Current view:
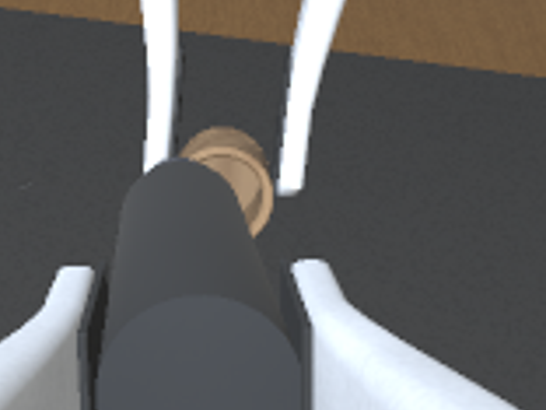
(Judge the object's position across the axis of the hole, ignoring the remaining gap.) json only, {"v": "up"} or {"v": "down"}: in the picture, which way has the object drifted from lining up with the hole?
{"v": "up"}
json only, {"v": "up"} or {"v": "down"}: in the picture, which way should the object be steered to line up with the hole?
{"v": "down"}
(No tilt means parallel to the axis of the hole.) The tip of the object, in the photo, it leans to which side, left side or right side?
left
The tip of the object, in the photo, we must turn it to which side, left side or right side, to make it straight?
right
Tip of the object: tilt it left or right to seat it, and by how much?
Right by 3.7°
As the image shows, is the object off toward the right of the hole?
No
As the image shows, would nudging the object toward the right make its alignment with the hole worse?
No
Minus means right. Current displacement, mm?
8.4 mm
